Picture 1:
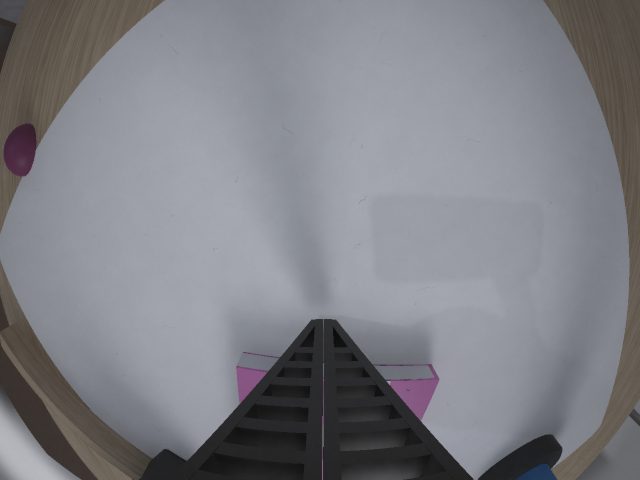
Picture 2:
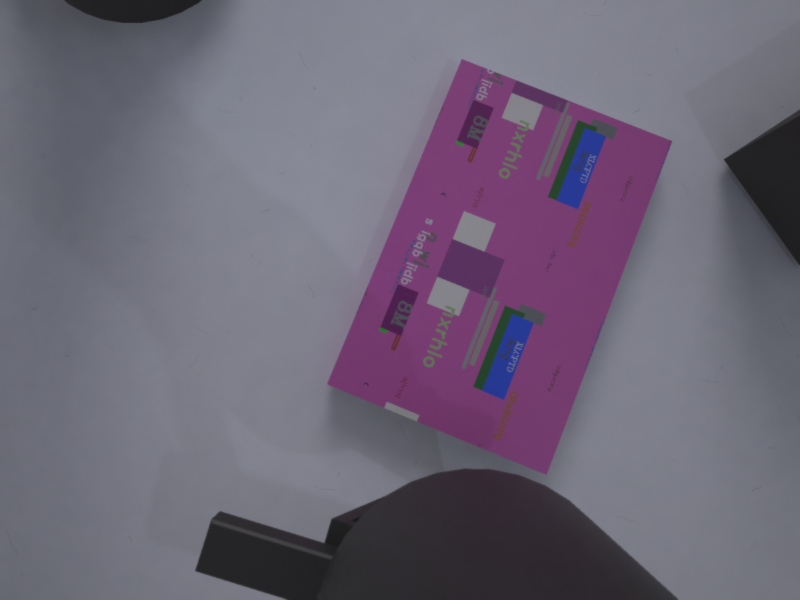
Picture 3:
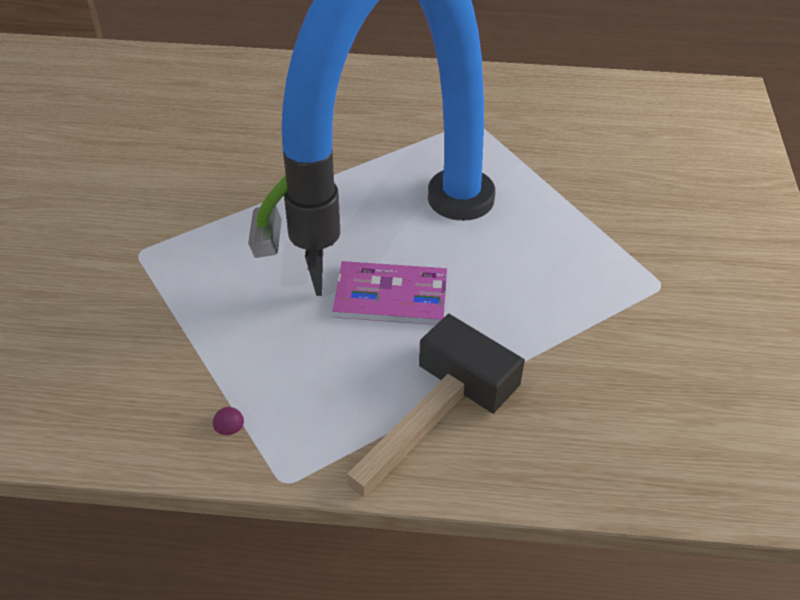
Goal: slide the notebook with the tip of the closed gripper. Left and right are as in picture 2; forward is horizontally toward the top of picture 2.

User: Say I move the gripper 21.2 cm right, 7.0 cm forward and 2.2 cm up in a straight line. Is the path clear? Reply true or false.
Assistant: false
